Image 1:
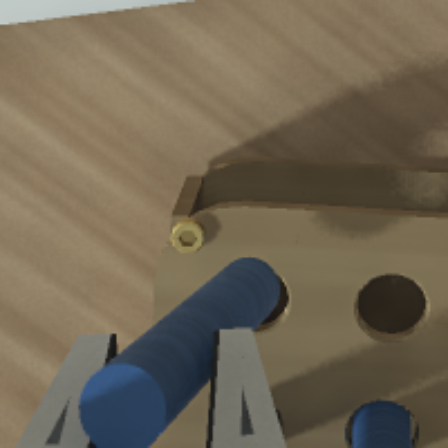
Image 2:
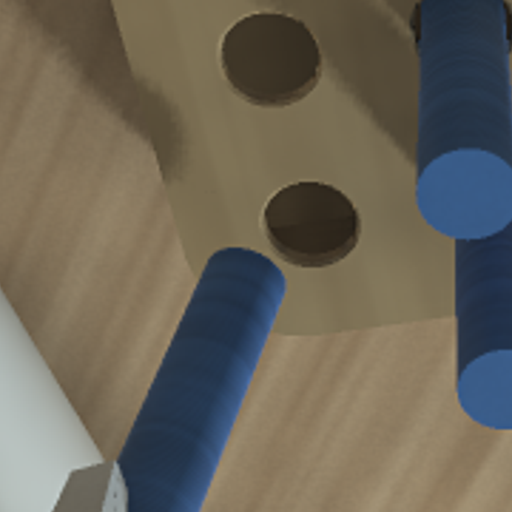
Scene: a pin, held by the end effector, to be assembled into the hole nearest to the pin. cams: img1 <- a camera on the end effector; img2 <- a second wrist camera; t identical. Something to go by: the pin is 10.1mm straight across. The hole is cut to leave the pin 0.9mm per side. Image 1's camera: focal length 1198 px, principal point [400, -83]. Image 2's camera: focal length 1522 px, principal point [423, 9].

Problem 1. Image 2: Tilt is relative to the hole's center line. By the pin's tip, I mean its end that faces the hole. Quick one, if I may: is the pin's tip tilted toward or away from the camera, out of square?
Toward
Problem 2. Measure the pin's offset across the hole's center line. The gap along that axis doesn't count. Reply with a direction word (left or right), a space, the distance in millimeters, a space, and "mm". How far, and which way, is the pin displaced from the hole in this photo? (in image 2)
left 6.6 mm
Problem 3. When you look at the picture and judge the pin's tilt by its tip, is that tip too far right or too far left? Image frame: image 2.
The tip is too far right.
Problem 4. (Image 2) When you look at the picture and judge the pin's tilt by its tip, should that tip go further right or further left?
The tip should go further left.
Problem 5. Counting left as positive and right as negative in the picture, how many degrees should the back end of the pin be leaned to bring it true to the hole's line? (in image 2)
-9°
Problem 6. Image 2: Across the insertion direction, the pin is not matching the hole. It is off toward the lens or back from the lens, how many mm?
Back from the lens, 2.6 mm.
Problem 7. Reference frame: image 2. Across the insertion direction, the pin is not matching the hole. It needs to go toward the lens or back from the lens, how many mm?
Toward the lens, 2.6 mm.
